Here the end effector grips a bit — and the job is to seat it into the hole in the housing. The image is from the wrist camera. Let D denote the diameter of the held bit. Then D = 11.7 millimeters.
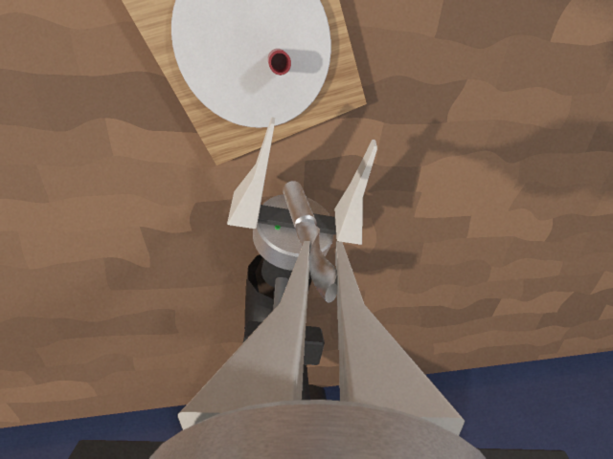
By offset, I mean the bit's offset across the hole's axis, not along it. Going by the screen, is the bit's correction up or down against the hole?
The correction is up on the screen.
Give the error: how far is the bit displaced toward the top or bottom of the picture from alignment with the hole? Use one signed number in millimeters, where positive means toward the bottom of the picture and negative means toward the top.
+62.2 mm
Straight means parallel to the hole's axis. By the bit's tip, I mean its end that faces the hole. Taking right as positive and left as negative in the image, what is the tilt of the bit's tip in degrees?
-6°
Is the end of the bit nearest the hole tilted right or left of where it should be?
left
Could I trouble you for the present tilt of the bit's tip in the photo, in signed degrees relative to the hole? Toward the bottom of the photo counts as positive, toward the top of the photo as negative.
-7°
